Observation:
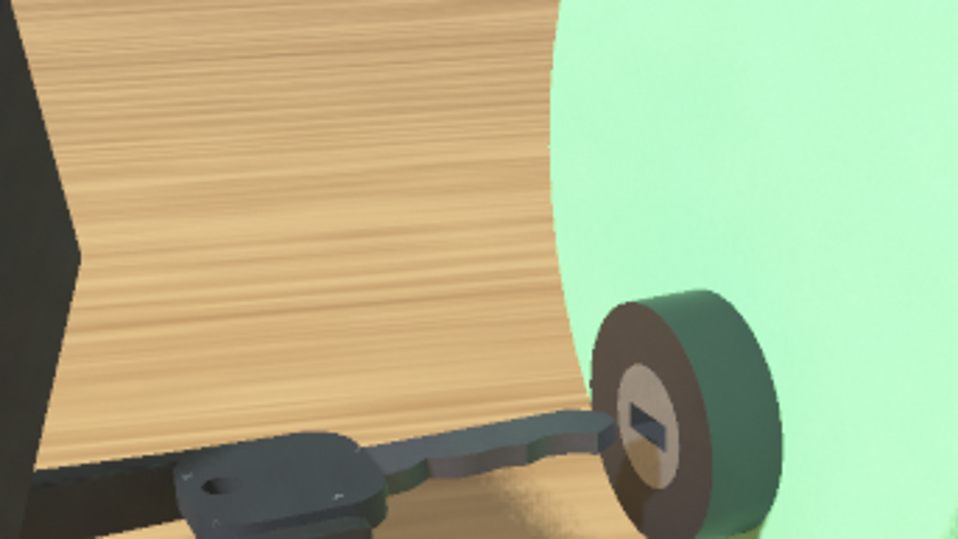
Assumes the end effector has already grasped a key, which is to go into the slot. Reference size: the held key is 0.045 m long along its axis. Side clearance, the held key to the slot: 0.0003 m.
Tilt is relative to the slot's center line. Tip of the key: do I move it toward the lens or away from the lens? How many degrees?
Away from the lens, 2.7°
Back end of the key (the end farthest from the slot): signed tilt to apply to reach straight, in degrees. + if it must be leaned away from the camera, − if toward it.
-2.7°
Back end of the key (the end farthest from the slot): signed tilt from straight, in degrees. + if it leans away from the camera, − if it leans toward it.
2.7°
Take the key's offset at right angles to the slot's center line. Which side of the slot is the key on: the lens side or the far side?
the lens side
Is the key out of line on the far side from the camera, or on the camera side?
On the camera side, 4.0 mm.
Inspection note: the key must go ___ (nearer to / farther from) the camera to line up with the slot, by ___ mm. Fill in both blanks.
Farther from, 4.0 mm
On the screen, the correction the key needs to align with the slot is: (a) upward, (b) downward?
(b) downward
